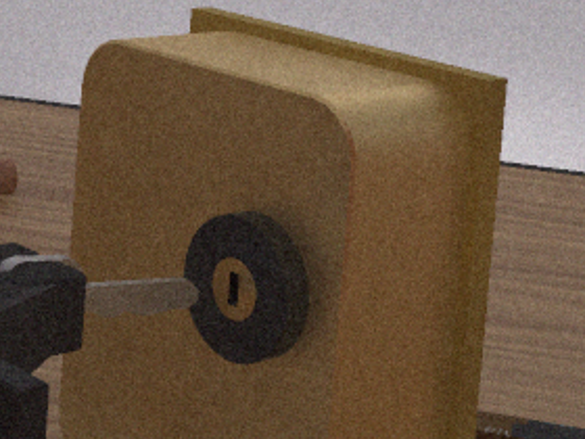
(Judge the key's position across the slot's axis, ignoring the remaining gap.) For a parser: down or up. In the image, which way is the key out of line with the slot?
up
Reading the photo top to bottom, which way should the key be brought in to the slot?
Toward the bottom
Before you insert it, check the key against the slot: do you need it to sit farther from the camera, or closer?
Closer
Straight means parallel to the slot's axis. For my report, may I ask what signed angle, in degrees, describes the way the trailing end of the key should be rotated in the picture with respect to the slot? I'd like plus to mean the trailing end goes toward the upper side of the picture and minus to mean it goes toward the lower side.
-6°
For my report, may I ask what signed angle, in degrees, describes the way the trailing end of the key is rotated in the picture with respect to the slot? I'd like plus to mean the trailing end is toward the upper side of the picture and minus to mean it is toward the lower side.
+6°
